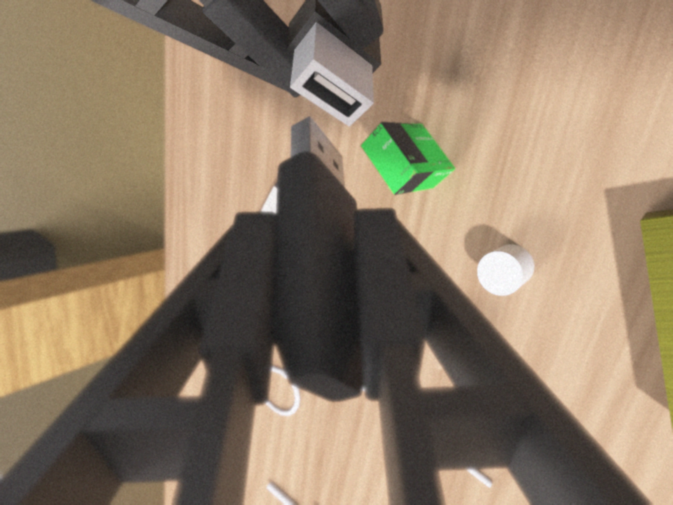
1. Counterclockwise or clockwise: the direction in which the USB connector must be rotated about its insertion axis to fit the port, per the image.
counterclockwise
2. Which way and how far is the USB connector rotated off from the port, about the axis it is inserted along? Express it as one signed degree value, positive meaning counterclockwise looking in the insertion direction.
-20°
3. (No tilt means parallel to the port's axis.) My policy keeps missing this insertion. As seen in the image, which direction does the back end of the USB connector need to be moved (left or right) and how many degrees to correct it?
Left, 4 degrees
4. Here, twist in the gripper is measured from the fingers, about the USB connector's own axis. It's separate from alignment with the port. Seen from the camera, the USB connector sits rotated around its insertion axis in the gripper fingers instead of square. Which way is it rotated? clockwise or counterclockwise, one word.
counterclockwise
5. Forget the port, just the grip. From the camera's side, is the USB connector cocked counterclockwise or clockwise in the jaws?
counterclockwise
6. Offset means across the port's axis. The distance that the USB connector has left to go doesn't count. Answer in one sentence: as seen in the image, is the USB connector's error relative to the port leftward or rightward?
Its error is leftward.
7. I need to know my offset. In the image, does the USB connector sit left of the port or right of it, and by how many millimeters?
Left of it, 2.6 mm
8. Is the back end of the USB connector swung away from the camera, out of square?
No
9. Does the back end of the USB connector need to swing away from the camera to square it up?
Yes
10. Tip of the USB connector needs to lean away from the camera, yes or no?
No
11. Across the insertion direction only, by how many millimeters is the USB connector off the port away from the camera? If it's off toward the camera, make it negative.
+3.5 mm
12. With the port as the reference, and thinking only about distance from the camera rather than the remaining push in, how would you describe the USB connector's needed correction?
Closer to the camera
